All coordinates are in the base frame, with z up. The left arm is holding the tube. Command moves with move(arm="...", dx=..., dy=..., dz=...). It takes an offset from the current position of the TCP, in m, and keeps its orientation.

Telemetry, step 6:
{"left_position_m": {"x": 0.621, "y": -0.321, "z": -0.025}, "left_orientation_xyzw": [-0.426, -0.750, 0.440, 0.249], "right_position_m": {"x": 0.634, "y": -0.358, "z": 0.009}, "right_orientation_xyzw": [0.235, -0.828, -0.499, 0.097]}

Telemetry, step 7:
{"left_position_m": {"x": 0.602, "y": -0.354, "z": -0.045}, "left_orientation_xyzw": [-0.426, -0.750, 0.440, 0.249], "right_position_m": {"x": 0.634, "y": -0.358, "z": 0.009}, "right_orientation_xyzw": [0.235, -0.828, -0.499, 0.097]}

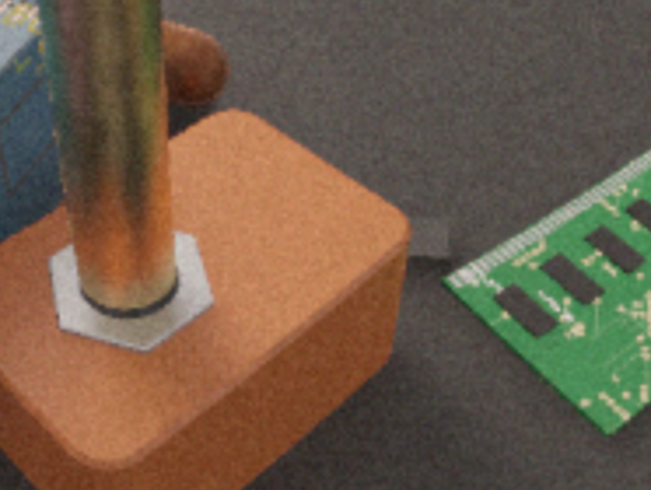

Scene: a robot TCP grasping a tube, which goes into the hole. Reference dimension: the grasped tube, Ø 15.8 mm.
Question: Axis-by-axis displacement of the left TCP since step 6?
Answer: {"x": -0.019, "y": -0.033, "z": -0.020}
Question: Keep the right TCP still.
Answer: move(arm="right", dx=0.000, dy=0.000, dz=0.000)
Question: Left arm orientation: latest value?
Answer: [-0.426, -0.750, 0.440, 0.249]
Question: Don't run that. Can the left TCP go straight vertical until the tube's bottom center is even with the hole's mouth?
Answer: move(arm="left", dx=0.000, dy=0.000, dz=-0.002)
